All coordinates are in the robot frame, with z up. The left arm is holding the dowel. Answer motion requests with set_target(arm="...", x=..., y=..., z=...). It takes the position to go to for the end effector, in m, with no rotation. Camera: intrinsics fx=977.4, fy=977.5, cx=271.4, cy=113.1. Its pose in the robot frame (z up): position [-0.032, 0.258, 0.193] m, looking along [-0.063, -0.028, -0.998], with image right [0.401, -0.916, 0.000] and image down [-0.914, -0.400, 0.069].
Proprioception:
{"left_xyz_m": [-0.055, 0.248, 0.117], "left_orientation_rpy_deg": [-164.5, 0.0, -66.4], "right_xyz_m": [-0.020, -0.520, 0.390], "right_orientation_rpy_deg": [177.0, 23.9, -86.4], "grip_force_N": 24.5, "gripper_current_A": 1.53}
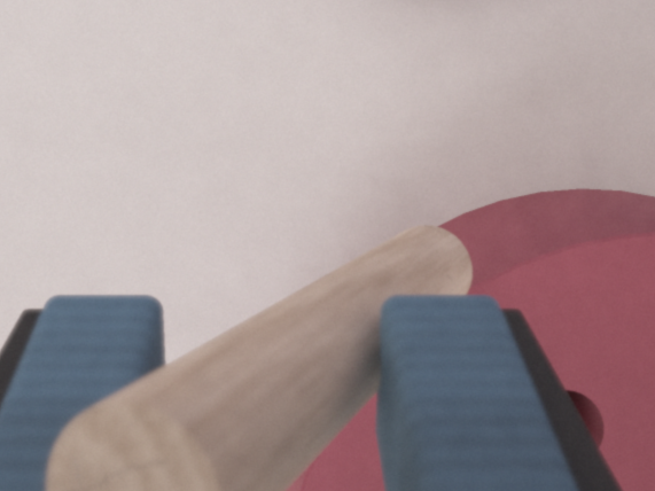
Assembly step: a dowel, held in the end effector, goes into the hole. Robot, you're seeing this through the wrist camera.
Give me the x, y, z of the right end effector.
[-0.020, -0.520, 0.390]

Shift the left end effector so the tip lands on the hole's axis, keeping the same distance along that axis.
set_target(arm="left", x=-0.069, y=0.221, z=0.117)

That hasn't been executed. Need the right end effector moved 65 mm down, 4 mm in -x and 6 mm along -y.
set_target(arm="right", x=-0.024, y=-0.526, z=0.325)
